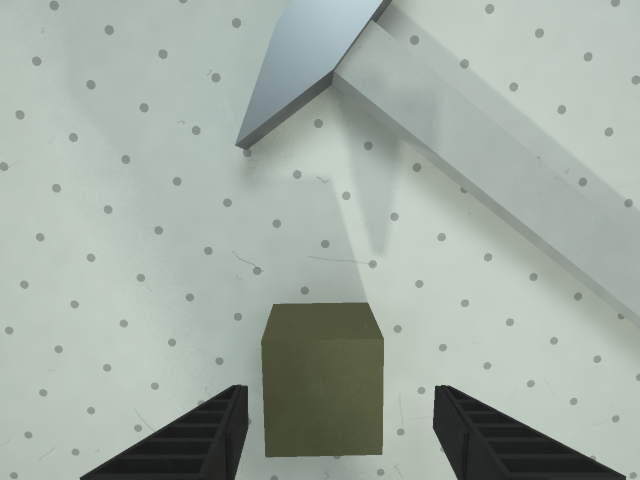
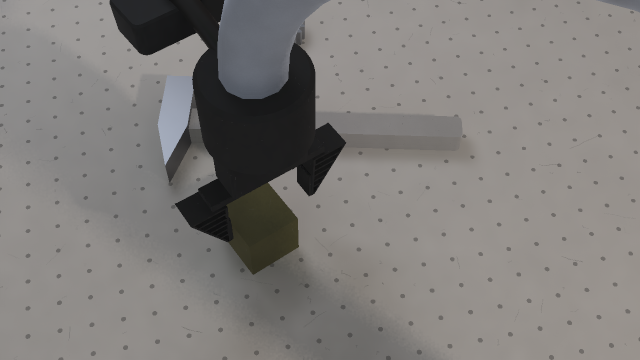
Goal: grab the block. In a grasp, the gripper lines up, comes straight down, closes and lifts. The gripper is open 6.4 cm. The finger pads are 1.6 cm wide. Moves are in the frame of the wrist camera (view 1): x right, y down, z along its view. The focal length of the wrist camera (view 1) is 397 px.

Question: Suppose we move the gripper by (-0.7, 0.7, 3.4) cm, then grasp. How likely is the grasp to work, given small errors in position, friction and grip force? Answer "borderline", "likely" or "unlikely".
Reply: likely
